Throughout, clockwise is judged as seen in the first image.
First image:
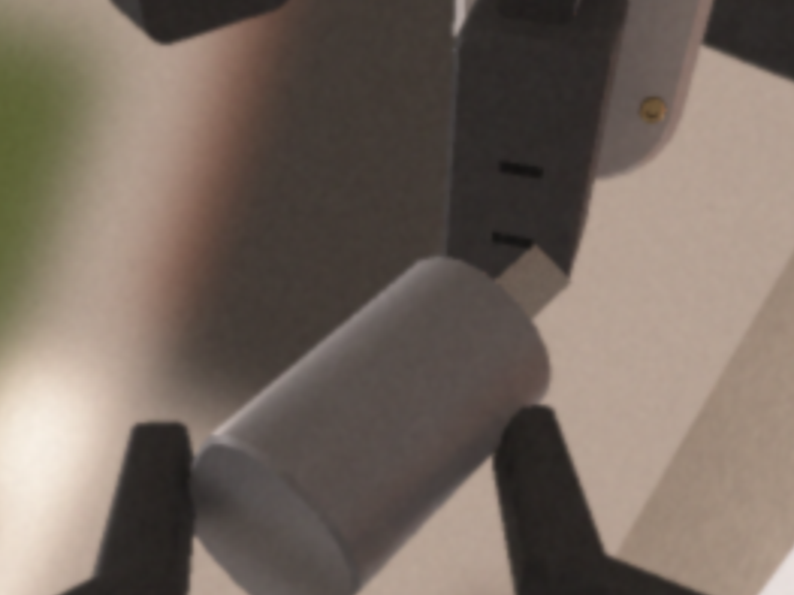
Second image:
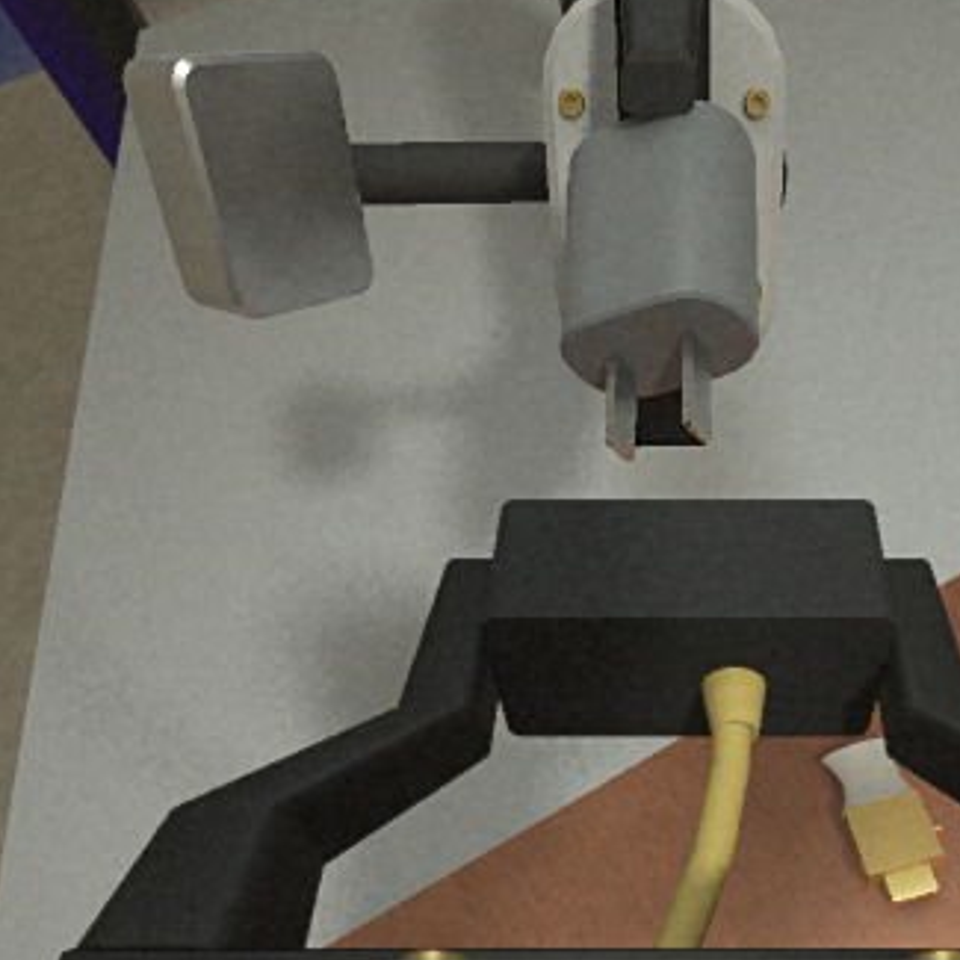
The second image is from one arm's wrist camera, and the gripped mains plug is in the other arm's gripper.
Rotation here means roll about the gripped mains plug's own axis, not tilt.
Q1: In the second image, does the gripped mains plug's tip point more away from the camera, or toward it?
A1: toward
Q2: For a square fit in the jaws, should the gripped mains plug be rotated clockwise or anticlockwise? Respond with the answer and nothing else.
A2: anticlockwise
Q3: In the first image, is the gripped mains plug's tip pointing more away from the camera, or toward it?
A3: away
